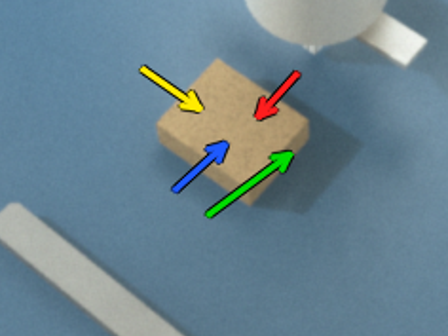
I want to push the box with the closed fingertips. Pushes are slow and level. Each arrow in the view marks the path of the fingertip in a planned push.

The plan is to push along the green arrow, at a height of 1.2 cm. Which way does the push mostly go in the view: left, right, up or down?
right

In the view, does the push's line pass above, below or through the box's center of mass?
Below it

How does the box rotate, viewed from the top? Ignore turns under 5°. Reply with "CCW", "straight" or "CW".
CCW
